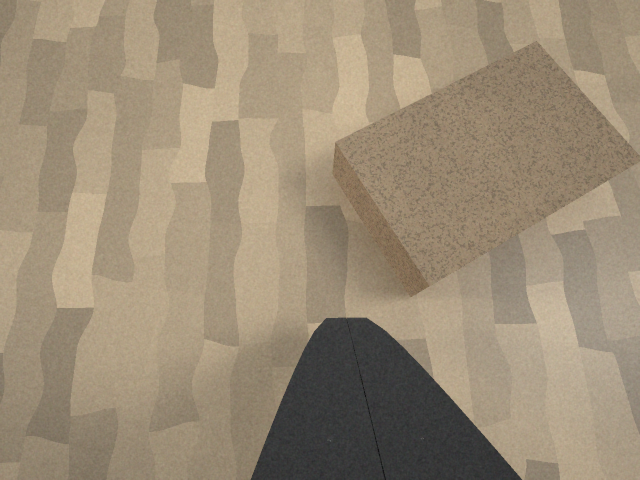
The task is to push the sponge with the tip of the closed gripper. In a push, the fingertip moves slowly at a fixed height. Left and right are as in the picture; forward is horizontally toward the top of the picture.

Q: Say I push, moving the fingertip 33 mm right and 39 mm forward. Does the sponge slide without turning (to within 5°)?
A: Yes.

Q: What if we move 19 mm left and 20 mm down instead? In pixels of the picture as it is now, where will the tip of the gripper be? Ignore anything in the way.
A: (293, 329)

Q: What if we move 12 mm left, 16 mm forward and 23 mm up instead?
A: (309, 264)

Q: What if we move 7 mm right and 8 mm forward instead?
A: (366, 301)
